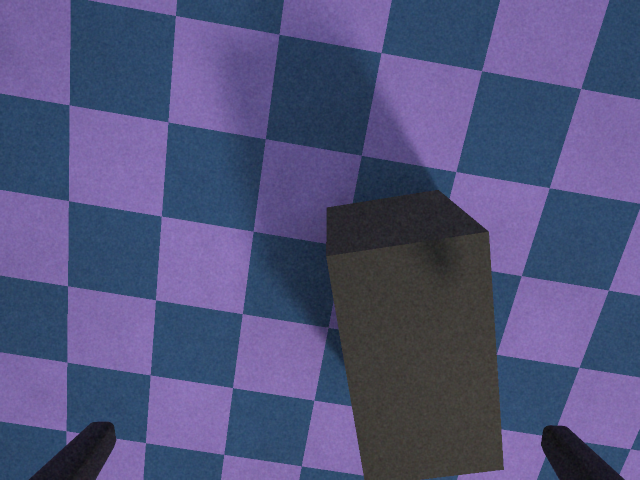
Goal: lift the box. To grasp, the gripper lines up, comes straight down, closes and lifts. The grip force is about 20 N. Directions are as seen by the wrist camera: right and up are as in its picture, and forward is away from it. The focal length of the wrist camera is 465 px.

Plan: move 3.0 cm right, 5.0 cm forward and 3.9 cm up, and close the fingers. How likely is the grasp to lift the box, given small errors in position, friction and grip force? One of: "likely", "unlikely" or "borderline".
likely
